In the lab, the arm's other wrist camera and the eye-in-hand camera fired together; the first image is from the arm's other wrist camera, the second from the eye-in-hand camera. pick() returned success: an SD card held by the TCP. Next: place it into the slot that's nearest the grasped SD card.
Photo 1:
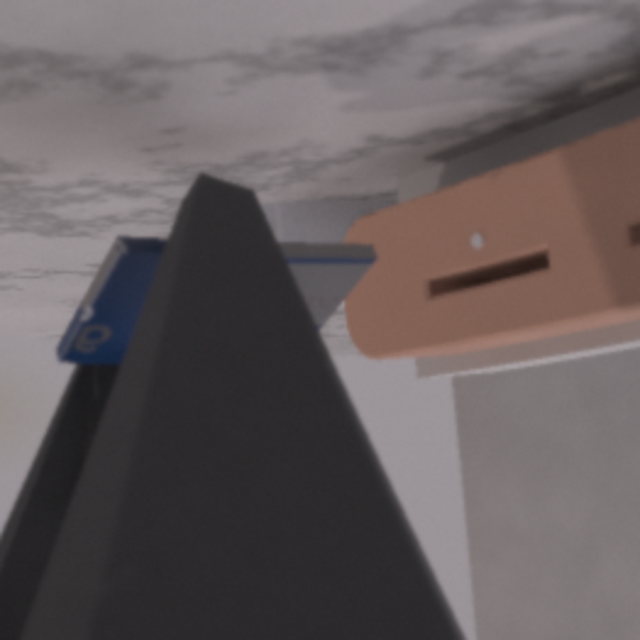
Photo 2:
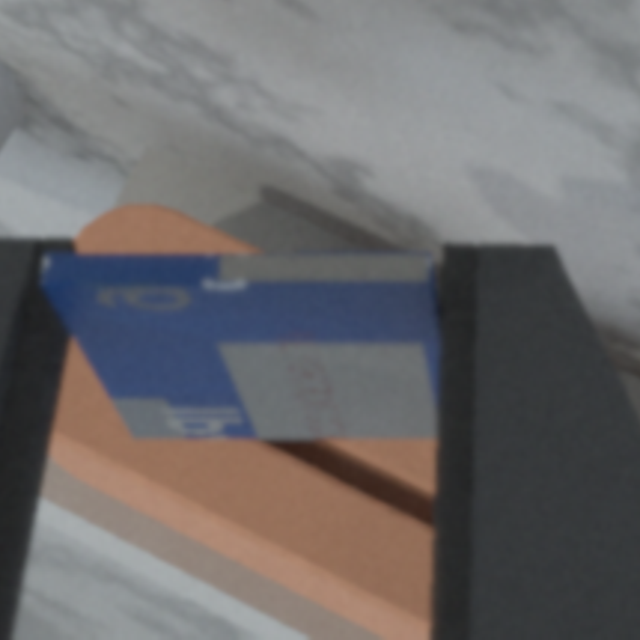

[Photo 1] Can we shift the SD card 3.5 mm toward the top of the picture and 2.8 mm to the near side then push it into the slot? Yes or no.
No. Tilt the SD card's tail end 4 deg to the near side, pivoting on its leading end. Turn it 25 deg clockwise, as seen from its tail end. Then make that move, and push it straight in.
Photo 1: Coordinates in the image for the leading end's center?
(332, 306)
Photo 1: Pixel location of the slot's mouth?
(482, 274)
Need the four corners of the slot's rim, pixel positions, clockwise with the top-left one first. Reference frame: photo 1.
(425, 280), (544, 248), (547, 267), (426, 297)
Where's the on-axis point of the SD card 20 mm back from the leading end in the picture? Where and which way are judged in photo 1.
(183, 305)
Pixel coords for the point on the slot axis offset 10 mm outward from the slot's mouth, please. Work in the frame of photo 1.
(423, 276)
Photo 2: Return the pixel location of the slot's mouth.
(366, 476)
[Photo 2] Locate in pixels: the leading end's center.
(295, 425)
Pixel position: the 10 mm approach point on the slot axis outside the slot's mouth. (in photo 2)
(360, 446)
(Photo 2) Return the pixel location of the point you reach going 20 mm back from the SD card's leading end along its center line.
(260, 333)
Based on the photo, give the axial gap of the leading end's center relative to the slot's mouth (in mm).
22.1
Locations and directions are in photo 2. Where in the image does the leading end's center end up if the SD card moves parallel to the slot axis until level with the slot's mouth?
(314, 493)
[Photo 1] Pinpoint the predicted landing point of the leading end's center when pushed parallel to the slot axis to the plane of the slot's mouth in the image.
(469, 301)
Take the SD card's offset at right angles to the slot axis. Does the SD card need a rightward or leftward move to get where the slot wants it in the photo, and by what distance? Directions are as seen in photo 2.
Rightward, 4.2 mm
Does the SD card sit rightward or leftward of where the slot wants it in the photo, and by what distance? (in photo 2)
Leftward, 4.2 mm
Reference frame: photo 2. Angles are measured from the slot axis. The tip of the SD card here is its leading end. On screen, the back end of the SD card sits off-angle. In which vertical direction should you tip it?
Down
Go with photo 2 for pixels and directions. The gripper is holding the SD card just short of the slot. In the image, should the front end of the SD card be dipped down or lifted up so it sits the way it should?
up
